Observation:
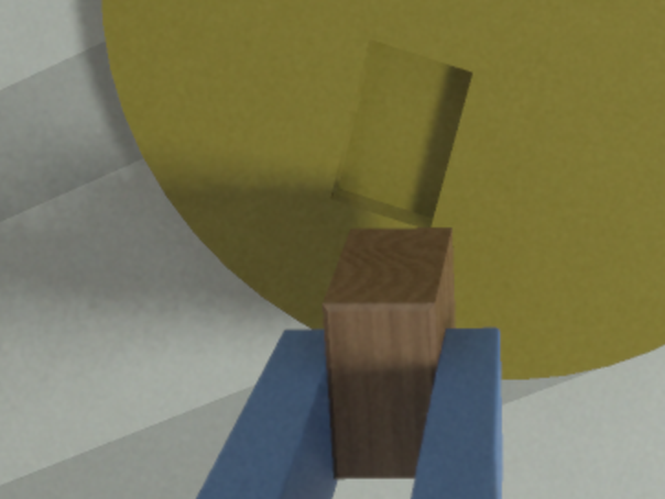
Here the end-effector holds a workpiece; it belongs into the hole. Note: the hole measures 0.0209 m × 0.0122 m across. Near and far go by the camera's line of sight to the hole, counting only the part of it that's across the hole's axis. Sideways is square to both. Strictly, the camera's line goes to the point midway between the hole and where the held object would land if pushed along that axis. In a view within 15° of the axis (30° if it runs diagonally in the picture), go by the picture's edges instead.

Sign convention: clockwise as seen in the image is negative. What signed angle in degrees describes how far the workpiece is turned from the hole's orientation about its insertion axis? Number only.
16

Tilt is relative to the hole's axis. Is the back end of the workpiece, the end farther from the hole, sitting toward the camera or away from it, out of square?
Toward the camera

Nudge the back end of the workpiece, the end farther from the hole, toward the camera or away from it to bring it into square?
Away from it

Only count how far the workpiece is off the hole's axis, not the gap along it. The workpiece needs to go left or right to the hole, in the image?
Left

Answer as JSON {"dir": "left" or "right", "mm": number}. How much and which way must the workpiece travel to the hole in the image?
{"dir": "left", "mm": 10}

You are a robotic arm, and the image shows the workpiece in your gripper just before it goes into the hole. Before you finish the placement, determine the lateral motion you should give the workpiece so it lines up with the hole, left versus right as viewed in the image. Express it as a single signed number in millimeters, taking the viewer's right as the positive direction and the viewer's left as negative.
-10 mm

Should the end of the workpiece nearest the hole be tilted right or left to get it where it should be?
right

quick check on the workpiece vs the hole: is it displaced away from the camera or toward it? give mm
away from the camera, 12 mm

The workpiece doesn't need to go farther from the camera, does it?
No, it doesn't.

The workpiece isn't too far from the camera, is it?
Yes, it is.
